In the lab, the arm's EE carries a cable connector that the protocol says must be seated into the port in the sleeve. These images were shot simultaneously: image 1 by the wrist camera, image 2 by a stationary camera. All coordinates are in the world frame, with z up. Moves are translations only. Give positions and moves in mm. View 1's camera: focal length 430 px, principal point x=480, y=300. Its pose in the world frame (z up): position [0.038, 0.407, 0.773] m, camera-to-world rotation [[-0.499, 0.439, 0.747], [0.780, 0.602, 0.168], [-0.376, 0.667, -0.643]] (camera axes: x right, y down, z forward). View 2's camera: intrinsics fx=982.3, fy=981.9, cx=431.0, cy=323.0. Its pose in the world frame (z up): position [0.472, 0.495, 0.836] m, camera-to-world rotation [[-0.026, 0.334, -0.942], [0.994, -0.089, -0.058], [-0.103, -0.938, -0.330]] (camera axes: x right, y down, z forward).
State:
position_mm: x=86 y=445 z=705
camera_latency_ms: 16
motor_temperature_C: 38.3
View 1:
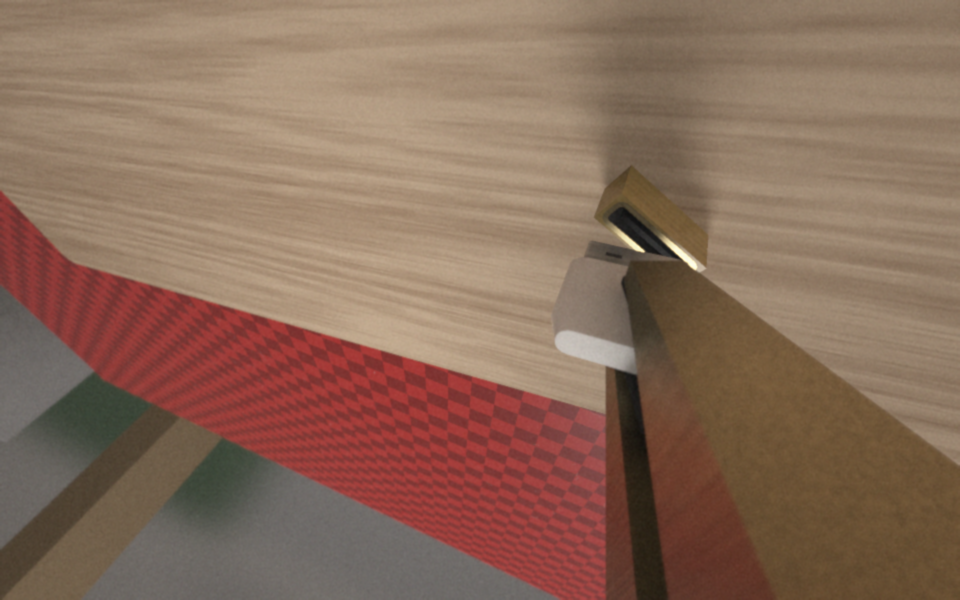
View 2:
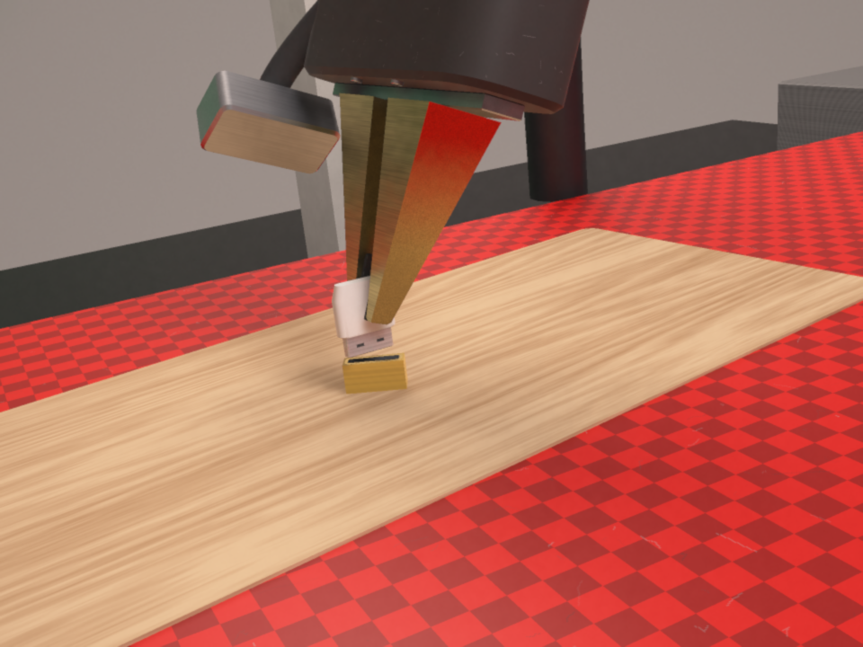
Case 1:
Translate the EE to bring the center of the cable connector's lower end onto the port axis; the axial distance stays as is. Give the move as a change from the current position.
x=-2 y=1 z=0
